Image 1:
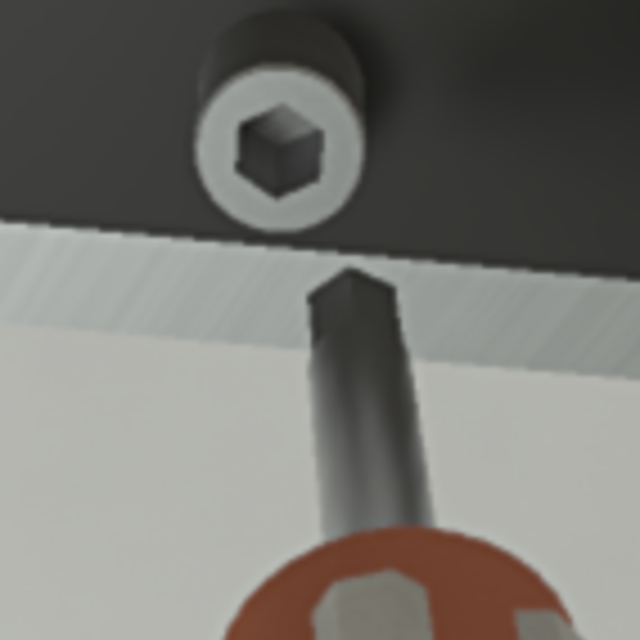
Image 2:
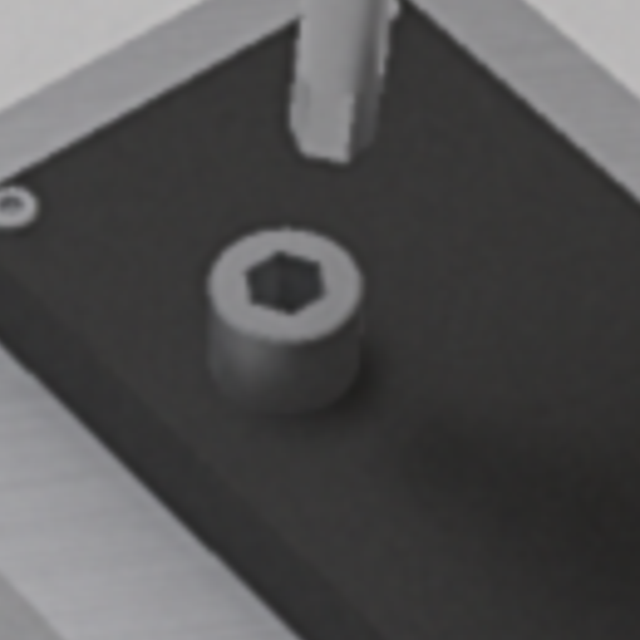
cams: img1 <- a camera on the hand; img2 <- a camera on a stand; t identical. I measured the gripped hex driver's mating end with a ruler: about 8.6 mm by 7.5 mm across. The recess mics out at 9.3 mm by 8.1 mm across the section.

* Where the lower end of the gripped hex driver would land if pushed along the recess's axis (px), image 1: (350, 156)
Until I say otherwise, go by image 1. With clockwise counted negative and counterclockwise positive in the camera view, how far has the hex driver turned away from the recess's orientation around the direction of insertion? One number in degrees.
+10°
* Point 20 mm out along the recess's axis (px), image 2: (287, 147)
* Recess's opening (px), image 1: (279, 152)
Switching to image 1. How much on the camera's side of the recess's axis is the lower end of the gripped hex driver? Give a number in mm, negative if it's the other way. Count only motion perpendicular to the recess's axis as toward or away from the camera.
-0.3
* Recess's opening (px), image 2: (285, 283)
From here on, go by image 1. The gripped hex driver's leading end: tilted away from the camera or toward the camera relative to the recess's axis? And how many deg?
3 deg away
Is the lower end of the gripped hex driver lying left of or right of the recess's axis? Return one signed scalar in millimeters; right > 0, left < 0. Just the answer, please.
6.6
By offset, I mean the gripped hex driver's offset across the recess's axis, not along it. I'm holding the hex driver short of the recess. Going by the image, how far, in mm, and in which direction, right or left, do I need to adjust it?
6.6 mm, left
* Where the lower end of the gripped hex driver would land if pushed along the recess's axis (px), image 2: (327, 319)
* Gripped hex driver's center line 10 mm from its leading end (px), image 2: (340, 64)
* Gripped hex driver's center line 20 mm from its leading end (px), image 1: (367, 434)
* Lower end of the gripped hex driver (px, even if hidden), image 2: (331, 135)
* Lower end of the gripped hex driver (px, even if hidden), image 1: (352, 310)
